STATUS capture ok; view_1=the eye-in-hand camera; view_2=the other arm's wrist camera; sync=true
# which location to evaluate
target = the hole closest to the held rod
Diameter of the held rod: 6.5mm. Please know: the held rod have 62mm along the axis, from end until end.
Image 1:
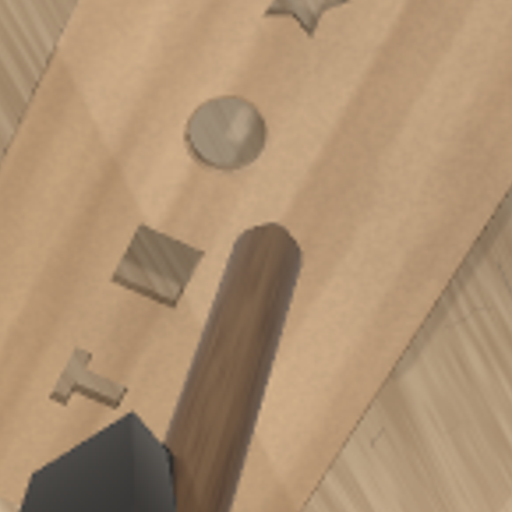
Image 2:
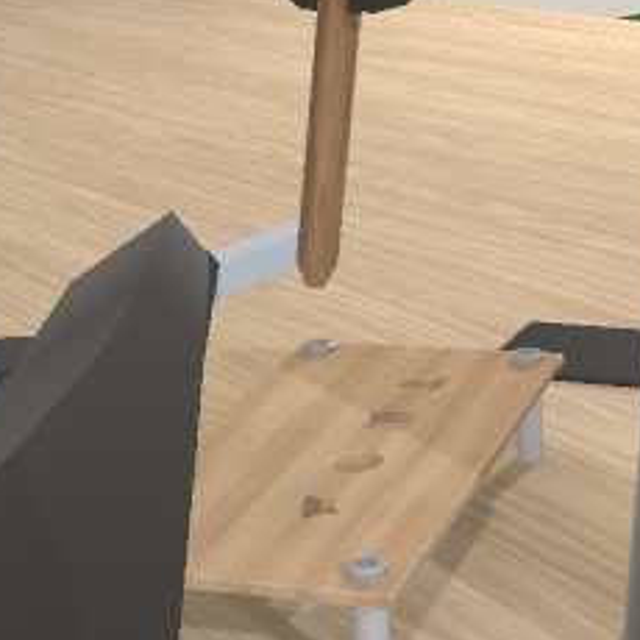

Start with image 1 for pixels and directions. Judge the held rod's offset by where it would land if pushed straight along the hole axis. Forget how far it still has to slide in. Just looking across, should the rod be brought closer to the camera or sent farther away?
farther away

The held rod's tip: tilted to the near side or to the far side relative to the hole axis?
Near side

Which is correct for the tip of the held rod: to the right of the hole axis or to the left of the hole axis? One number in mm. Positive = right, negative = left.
4.3

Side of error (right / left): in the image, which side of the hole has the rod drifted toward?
Right

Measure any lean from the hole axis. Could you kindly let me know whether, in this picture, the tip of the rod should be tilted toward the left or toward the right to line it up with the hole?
The tip should be tilted toward the left.

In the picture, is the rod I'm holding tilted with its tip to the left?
No
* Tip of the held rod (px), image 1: (273,236)
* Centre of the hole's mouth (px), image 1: (227,136)
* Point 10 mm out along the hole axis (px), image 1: (227,174)
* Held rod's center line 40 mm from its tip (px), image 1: (189,496)
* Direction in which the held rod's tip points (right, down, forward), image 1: [0.22, -0.55, 0.80]
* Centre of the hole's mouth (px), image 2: (355,461)
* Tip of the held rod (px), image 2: (314,286)
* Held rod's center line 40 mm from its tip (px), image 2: (338,19)
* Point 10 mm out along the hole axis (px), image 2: (350,403)
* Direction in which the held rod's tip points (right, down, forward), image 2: [-0.09, 0.95, 0.29]
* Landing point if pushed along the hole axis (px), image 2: (331,470)
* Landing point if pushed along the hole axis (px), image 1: (267,111)

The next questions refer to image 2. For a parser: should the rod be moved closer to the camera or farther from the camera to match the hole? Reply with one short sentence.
It should be moved farther from the camera.

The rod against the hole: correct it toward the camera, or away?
away
